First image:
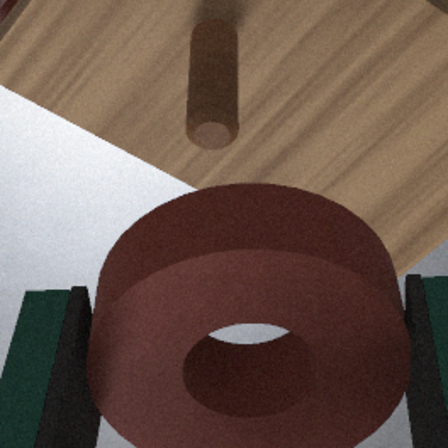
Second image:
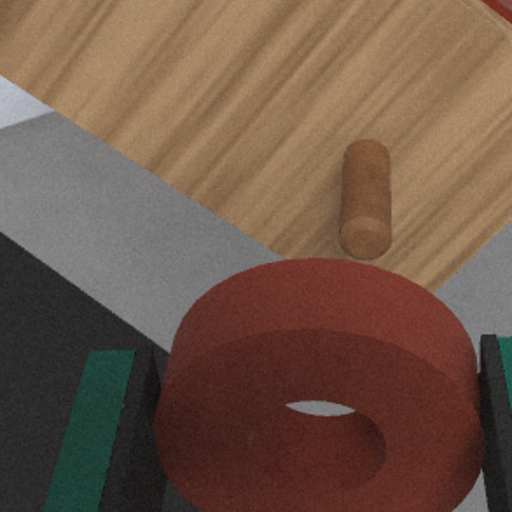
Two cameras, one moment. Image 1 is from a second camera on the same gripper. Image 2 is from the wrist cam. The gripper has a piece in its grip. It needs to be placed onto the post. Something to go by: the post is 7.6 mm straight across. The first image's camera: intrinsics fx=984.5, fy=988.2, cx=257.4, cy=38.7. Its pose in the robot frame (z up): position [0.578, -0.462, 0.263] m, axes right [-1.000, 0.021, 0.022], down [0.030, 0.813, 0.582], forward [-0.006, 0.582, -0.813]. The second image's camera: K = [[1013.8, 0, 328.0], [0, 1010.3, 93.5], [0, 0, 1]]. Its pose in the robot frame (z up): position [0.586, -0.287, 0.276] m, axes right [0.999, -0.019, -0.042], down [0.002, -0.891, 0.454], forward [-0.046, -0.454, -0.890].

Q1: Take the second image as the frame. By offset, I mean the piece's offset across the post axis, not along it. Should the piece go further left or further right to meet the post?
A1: right
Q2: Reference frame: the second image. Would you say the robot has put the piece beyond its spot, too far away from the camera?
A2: No
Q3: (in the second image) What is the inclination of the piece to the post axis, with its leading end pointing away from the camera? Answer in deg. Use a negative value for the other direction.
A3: -5
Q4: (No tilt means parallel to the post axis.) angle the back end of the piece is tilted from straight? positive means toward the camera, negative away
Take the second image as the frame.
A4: -5°
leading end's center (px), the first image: (247, 299)
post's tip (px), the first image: (212, 135)
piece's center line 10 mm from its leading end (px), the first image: (250, 366)
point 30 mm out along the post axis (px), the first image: (208, 307)
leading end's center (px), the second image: (323, 372)
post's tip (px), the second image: (365, 243)
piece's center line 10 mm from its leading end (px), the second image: (318, 442)
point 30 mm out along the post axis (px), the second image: (362, 396)
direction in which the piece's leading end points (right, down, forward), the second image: [0.06, -0.53, 0.85]
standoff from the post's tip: 27.8 mm
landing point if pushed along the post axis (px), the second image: (332, 234)
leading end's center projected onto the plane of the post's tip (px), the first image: (244, 142)
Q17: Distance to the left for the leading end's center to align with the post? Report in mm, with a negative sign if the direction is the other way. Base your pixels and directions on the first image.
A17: 4.6
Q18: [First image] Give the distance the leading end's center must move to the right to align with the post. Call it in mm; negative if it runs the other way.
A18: -4.6
